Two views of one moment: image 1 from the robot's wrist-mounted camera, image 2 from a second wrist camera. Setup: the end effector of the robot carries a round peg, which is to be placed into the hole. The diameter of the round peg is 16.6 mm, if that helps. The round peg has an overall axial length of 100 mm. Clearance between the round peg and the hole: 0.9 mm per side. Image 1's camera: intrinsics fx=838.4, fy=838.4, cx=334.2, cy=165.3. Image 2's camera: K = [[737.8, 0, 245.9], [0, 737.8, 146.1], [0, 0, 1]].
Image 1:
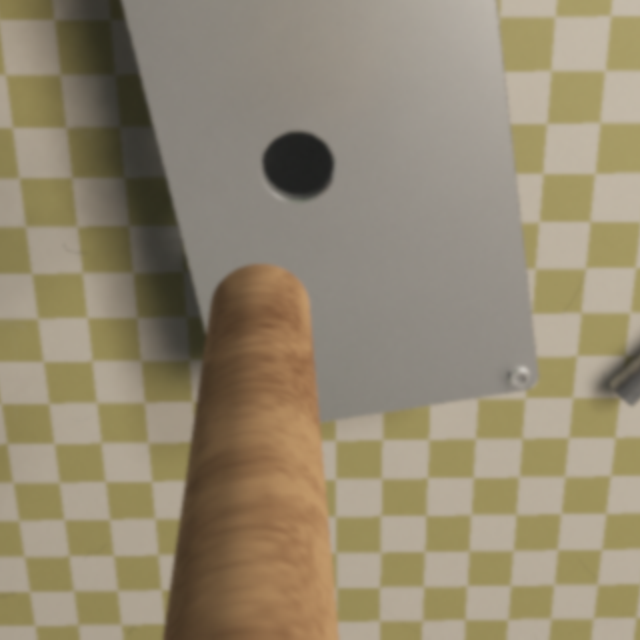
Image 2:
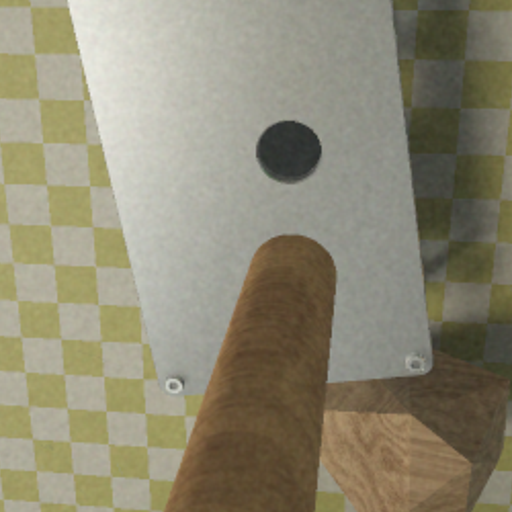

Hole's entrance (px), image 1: [297, 167]
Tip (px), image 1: [260, 308]
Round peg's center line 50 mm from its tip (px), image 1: [254, 526]
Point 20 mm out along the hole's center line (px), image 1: [294, 195]
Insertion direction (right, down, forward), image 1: [-0.01, -0.32, 0.95]
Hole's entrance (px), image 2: [289, 152]
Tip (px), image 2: [292, 274]
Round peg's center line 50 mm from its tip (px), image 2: [253, 455]
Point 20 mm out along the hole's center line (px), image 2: [286, 176]
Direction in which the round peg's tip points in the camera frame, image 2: [0.16, -0.29, 0.94]
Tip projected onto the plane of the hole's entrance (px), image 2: [303, 152]
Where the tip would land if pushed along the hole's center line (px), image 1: [281, 167]

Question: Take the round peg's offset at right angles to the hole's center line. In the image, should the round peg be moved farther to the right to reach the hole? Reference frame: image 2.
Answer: No

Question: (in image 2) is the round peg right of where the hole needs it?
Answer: yes

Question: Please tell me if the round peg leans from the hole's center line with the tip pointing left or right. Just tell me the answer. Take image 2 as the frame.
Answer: Right

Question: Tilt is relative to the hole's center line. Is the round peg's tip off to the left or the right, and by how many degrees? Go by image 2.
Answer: The right, 3°

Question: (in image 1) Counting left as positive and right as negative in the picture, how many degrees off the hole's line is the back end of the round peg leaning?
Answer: -3°

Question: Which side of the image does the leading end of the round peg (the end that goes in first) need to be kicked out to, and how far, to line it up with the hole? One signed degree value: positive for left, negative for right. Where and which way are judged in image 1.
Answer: -3°
